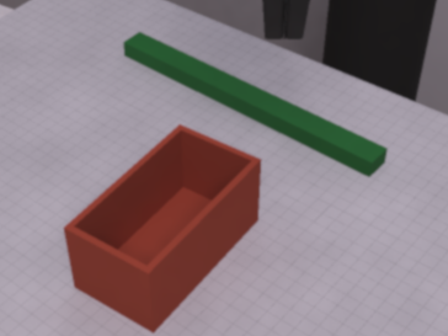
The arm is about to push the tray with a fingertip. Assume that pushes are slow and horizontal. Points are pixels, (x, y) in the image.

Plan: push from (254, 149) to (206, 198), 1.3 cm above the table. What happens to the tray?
It slides along with almost no turn.
